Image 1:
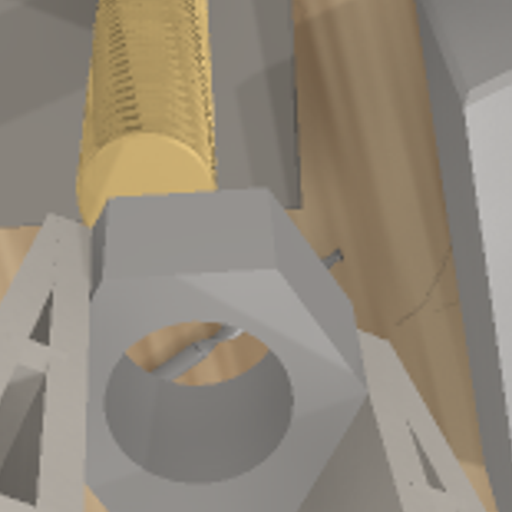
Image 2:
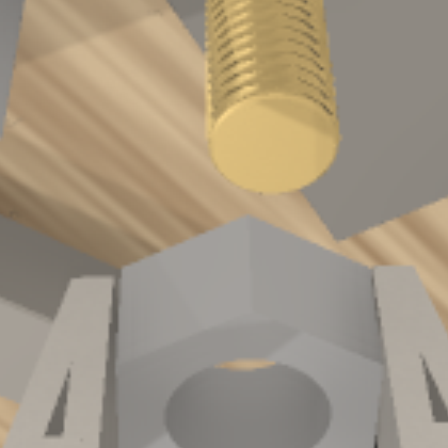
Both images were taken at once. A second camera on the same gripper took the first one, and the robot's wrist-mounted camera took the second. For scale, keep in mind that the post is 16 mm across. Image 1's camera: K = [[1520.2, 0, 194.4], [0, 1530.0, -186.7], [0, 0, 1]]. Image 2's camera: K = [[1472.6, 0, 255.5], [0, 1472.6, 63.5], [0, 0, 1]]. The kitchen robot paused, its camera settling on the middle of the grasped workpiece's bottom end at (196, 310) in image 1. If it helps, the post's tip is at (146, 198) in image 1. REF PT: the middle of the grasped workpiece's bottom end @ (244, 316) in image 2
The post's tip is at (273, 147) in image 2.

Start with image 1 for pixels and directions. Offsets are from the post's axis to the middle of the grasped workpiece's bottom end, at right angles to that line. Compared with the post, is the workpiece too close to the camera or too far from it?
Too close

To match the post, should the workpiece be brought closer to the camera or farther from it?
Farther

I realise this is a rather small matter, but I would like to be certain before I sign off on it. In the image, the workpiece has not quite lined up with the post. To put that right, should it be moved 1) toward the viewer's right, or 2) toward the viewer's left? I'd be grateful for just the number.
2
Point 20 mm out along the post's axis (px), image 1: (143, 303)
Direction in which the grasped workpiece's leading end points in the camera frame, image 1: [-0.01, -0.28, 0.96]
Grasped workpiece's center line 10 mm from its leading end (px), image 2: (247, 389)
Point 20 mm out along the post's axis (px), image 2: (281, 267)
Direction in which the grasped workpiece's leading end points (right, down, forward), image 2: [-0.03, -0.59, 0.81]
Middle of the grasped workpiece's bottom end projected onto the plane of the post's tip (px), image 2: (239, 171)
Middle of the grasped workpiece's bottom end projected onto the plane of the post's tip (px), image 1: (193, 184)
